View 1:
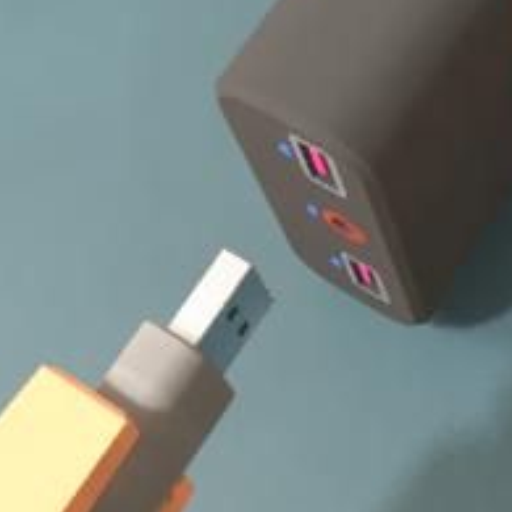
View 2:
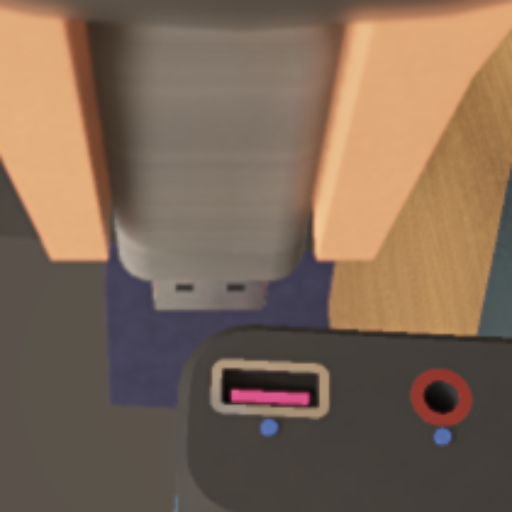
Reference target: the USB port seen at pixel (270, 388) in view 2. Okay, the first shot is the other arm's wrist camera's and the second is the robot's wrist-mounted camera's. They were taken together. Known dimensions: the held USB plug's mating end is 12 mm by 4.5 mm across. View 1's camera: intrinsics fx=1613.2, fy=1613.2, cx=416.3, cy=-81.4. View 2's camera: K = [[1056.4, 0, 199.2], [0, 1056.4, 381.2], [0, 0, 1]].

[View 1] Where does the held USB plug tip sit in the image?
(250, 274)

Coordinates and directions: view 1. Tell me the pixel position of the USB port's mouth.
(318, 166)

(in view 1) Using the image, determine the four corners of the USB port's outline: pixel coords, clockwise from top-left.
(295, 138), (325, 155), (340, 193), (311, 176)

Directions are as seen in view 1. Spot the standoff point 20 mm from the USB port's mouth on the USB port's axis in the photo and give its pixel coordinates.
(231, 291)

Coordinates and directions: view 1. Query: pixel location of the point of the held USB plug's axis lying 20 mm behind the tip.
(153, 413)

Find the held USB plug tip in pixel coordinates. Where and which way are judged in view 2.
(209, 291)

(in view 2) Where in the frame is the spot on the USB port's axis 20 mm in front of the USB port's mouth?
(283, 322)

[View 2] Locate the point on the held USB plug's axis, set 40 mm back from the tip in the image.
(214, 57)

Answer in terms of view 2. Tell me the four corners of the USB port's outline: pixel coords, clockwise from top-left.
(221, 367), (319, 372), (319, 409), (220, 404)

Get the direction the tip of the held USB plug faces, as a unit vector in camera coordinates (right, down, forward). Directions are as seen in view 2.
[0.00, 0.36, 0.93]

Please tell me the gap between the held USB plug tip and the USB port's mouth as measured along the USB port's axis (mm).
18 mm

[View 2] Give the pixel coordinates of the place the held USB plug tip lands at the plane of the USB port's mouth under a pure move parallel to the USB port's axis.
(207, 355)

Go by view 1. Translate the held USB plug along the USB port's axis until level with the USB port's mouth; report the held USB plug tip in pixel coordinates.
(332, 154)

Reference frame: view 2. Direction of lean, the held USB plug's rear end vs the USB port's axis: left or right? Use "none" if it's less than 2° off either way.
none

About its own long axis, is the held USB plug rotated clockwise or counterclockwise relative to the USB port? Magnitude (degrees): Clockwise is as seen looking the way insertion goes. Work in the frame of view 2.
counterclockwise, 3°

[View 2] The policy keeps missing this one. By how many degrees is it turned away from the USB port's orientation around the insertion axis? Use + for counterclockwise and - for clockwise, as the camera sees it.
3°

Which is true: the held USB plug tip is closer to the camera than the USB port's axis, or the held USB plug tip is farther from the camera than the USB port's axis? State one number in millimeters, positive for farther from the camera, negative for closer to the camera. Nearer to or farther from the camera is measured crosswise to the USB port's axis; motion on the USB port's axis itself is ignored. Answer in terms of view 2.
+3

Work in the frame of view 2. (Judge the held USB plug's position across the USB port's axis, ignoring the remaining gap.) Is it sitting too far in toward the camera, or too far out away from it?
Too far out away from it

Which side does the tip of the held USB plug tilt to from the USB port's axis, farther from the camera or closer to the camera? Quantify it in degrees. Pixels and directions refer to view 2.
0°

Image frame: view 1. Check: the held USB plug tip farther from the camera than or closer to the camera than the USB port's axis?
closer

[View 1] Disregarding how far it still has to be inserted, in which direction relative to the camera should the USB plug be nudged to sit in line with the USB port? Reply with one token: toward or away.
away
